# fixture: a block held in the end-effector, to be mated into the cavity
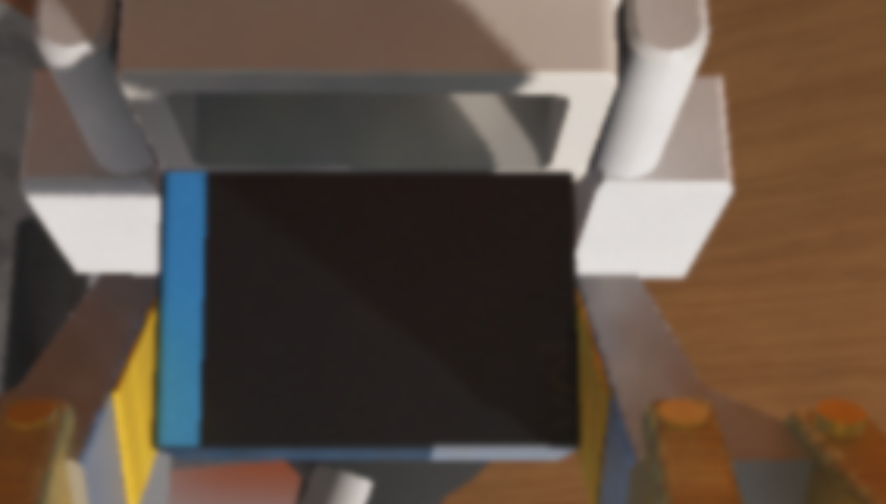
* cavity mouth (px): (370, 133)
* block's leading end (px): (370, 196)
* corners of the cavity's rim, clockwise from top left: (162, 91), (572, 94), (550, 169), (195, 167)
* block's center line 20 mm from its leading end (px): (369, 349)
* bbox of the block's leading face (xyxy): [157, 169, 577, 219]
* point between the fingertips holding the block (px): (370, 330)
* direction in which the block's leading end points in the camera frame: [0.00, -0.99, 0.14]
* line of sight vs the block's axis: 73 deg
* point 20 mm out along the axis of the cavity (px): (368, 275)
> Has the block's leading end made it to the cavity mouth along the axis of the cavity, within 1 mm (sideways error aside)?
no
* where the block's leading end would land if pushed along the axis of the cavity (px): (371, 122)
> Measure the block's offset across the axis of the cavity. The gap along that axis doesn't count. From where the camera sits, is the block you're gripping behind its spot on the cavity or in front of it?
In front
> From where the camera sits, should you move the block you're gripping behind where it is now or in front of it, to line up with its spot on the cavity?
Behind
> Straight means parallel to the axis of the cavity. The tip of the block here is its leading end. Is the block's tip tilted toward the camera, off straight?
Yes.
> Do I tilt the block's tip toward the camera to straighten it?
No.
